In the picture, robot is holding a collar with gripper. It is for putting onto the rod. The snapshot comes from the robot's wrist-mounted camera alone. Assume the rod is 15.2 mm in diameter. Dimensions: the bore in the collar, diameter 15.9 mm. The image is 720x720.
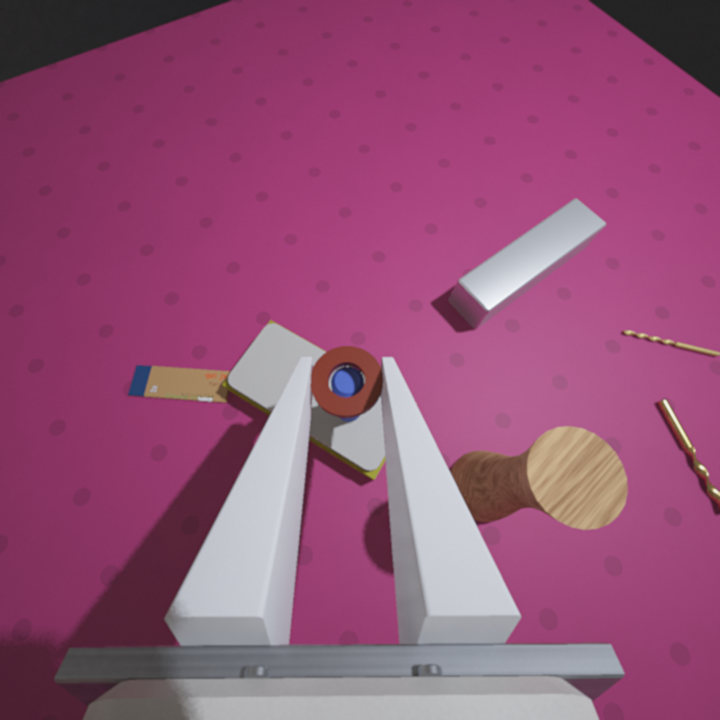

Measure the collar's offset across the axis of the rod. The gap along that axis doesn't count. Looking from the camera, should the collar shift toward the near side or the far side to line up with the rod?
Far side
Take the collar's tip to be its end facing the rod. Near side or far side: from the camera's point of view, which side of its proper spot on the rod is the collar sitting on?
Near side
